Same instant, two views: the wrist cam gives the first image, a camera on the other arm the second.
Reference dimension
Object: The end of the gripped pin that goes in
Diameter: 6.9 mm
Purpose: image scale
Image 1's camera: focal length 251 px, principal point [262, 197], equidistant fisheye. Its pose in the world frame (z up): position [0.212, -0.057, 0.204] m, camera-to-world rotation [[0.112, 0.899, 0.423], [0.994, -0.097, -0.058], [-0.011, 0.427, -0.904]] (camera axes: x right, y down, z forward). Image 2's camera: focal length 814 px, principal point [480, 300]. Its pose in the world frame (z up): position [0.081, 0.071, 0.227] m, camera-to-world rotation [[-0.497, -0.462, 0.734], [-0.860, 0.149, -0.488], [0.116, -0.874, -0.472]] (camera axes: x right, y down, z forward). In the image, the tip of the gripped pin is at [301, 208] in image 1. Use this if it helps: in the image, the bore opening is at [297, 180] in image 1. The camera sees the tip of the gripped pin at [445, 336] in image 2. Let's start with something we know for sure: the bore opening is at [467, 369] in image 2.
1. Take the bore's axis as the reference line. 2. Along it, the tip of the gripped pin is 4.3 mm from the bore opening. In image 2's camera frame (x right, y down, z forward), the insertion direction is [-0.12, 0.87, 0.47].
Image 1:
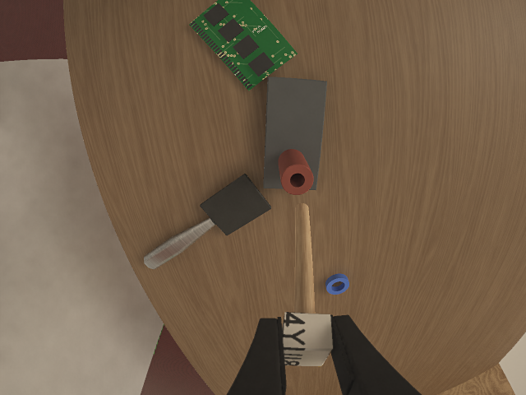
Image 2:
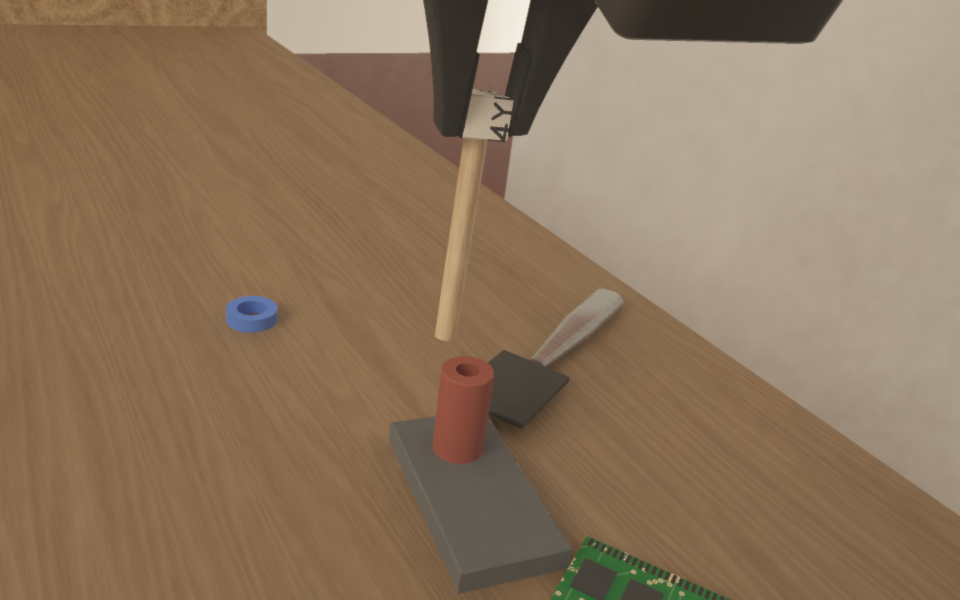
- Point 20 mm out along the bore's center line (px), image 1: [302, 197]
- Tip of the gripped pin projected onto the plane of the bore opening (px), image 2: [444, 347]
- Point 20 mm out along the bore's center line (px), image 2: [475, 314]
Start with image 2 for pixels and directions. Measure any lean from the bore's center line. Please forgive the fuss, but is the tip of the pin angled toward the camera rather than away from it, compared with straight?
Yes
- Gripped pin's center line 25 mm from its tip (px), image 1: [303, 241]
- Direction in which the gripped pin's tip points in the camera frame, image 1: [0.10, -0.52, 0.85]
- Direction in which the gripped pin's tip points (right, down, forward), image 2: [-0.15, 0.93, 0.34]
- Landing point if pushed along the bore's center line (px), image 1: [300, 204]
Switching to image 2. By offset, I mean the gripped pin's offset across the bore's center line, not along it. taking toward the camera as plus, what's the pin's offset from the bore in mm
-11.3 mm
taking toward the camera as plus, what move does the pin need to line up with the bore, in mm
+11.3 mm
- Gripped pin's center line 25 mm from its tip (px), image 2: [456, 263]
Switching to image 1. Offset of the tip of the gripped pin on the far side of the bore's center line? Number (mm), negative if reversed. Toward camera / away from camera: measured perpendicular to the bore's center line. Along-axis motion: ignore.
+13.9
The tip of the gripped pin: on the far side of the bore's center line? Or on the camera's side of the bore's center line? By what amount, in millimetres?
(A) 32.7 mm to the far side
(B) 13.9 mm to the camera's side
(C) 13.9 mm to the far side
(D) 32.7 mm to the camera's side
C
